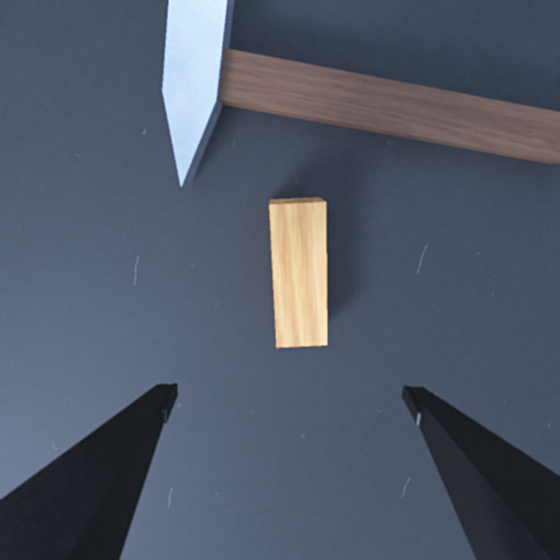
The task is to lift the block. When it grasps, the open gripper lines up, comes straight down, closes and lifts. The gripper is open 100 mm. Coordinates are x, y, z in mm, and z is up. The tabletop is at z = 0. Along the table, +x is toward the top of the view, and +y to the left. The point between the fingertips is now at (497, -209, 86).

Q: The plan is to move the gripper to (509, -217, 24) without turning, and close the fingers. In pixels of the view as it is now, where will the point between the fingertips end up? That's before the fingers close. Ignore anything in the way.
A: (300, 313)

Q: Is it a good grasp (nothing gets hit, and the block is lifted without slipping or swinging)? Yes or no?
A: Yes

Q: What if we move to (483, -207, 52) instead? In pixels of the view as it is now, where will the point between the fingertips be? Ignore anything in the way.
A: (284, 377)

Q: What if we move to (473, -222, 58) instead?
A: (313, 400)
